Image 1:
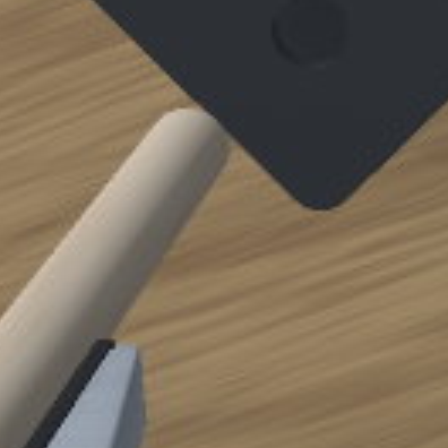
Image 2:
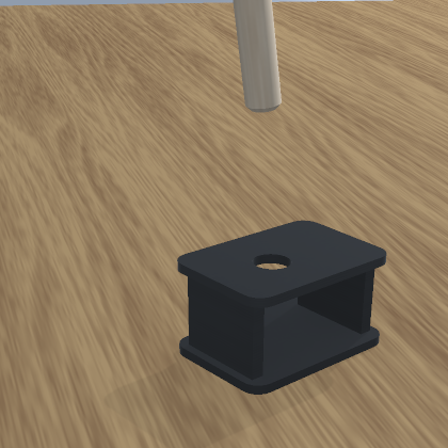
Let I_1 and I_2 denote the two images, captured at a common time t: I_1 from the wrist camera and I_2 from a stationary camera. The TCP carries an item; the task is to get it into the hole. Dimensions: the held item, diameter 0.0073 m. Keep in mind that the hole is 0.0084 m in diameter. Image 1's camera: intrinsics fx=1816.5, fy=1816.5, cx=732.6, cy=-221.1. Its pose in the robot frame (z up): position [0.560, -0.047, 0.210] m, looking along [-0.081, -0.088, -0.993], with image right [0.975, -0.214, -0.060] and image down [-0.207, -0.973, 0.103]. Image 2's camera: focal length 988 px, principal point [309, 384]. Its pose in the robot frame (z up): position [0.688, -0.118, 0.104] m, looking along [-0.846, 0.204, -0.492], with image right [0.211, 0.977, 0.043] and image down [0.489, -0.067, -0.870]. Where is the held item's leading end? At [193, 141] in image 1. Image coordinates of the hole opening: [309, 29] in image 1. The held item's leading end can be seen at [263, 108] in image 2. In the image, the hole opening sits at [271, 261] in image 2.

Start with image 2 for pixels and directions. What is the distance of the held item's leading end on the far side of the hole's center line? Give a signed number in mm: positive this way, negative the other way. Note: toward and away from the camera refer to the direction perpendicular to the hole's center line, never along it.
+1.3
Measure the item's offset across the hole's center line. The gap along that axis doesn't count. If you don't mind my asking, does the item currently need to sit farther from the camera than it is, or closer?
closer
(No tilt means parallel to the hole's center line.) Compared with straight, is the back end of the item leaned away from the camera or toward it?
Toward the camera
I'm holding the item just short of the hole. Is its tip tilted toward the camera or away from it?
Away from the camera.
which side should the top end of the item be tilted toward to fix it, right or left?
right
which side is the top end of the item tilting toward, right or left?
left
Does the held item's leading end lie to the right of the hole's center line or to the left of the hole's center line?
left
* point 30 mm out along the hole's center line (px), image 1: [213, 108]
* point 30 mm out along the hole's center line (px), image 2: [275, 121]
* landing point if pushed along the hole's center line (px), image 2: [260, 258]
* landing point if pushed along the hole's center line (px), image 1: [299, 51]
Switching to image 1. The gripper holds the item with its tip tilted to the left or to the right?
The tip is tilted to the left.
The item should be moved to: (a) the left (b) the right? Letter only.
b
